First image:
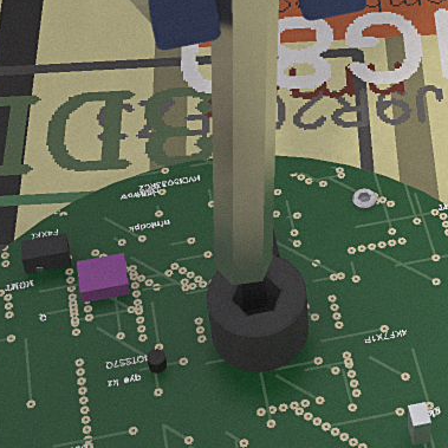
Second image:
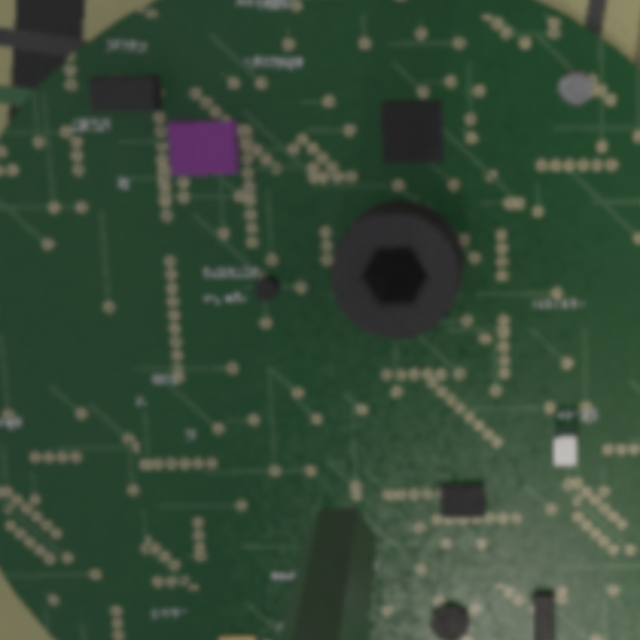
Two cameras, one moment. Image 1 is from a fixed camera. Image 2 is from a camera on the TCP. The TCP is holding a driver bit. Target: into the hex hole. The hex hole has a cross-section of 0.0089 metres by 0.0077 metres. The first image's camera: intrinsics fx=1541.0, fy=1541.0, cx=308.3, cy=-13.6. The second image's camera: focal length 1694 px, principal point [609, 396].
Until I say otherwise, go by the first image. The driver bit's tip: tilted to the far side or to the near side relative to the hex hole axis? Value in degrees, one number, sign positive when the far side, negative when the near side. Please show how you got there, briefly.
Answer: If it were straight, the driver bit would be seen about 36° from end-on
It's seen about 38° from end-on
Its rear end leans 38 - 36 = 2° to the far side, so its tip points to the near side
Answer: -2

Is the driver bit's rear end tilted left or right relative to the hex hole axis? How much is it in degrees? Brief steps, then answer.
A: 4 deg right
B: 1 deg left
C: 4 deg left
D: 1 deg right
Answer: Tip at [243, 265]
30 mm back along its center line: [244, 123]
If it were straight, that would be at [228, 130]
The difference has a component of 16.2 px right
At about 7.5 px/mm, that's 16.2 / 7.5 = 2.2 mm
Its rear end leans asin(2.2 / 30) = 4° that way, so its tip points left
Answer: A

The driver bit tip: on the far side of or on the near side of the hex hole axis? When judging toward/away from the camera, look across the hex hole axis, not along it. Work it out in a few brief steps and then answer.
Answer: The first image: tip at [243, 265], hex hole at [256, 292]
The second image: tip at [339, 537], hex hole at [395, 276]
Let g be the gap along the axis, d the offset away from the first image's camera, and s the offset to the right in the first image
s ≈ -1.6 mm
In the first image it looks 4.2 mm out along the axis: 0.58 g + 0.82 d = 4.2
In the second image it looks 29.9 mm out along the axis: 0.21 g - 0.9 d - 0.37 s = 29.9
Solving: g = 40.1 mm, d = -23.2 mm
Answer: near side
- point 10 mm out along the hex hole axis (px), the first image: [252, 258]
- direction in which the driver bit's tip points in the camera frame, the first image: [-0.03, 0.75, 0.66]
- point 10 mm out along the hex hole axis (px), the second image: [387, 291]
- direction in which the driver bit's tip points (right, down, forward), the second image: [-0.11, -0.23, 0.97]
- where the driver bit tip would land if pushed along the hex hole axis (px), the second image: [375, 440]
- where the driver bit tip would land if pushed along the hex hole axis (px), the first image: [259, 410]

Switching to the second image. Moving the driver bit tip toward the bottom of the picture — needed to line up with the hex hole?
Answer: no
